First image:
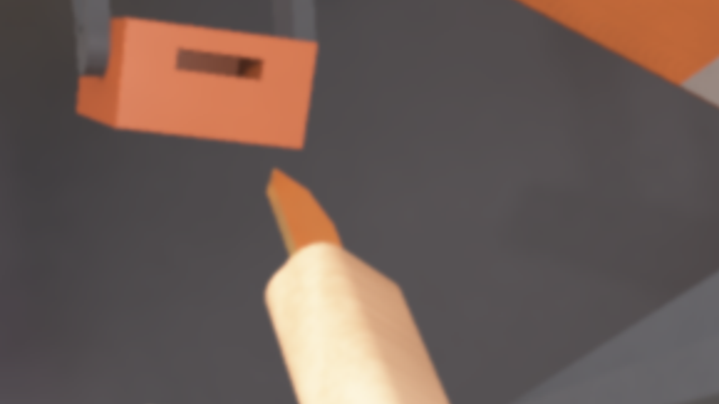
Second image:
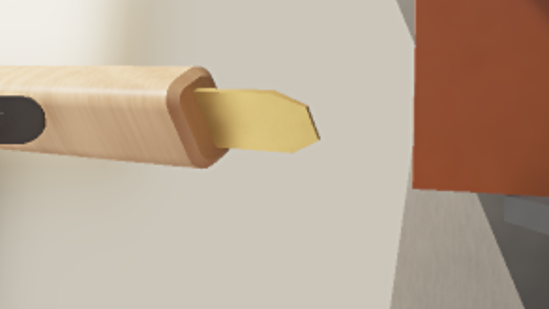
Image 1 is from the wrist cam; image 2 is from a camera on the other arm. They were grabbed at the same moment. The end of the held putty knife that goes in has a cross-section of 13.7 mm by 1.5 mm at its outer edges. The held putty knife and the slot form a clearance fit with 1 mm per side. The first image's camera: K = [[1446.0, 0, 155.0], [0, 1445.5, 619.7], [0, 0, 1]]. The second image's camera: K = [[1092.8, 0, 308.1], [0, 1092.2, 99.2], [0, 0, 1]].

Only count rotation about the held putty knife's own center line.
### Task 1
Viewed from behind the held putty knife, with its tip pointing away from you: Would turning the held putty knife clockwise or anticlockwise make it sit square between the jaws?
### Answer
Anticlockwise
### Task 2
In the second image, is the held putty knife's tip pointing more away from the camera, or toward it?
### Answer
Toward
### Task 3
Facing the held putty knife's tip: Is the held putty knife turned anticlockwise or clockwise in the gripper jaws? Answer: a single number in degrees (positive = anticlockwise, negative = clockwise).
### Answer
+27
